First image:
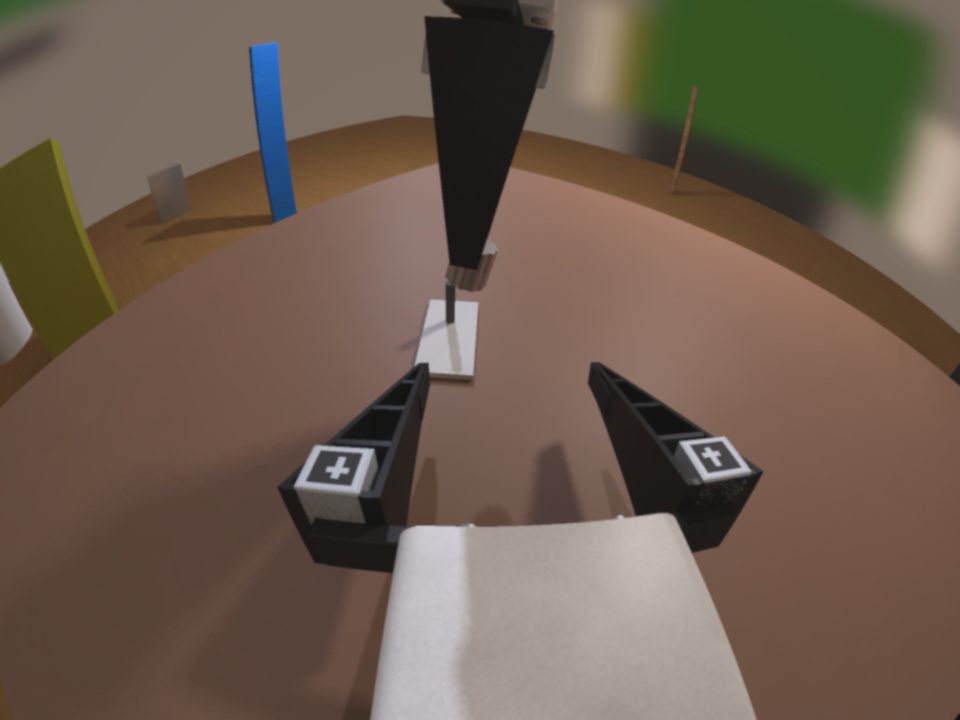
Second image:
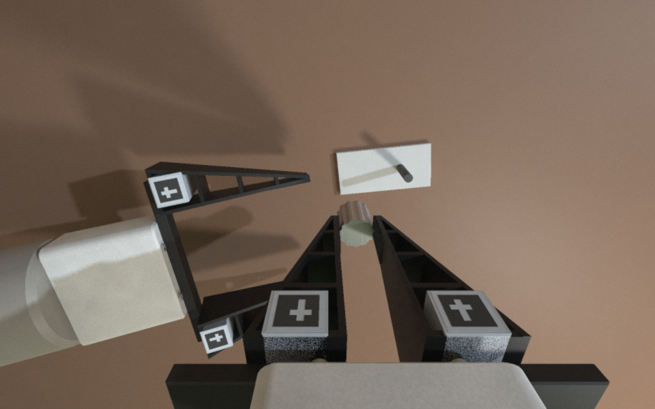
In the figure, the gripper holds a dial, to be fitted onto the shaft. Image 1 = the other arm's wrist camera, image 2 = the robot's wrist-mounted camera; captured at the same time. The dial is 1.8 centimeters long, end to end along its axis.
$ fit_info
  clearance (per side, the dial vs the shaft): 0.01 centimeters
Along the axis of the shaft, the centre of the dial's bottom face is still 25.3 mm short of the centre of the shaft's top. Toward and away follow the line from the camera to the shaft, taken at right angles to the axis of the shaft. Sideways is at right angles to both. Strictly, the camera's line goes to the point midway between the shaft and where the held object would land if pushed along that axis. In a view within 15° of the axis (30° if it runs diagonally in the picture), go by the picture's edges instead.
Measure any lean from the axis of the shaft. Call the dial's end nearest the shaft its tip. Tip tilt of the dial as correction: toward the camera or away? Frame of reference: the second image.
As correction, the tip should be tilted 13° away from the camera.

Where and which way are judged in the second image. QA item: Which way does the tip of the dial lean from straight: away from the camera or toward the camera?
The tip leans 13° toward the camera.

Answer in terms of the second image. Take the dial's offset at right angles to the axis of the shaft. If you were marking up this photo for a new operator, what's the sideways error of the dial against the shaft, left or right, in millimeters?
Left, 38.7 mm

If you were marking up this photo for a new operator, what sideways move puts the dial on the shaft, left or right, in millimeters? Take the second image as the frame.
Right, 38.7 mm

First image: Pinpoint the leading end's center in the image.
(465, 280)

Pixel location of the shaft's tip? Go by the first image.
(450, 282)

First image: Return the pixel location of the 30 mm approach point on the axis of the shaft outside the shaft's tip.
(451, 234)

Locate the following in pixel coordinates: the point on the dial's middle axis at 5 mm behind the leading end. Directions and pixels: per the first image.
(468, 270)

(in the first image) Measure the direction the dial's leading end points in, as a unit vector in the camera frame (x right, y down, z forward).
[-0.27, 0.73, 0.62]

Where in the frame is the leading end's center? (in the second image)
(352, 213)

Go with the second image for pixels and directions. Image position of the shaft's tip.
(408, 178)

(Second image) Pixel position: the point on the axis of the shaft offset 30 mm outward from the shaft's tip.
(420, 193)

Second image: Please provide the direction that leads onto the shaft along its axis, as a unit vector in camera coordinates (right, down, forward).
[0.03, -0.35, 0.93]

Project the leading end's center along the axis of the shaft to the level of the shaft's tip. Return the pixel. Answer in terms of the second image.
(350, 198)

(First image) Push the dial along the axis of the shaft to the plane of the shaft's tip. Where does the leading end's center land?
(463, 325)
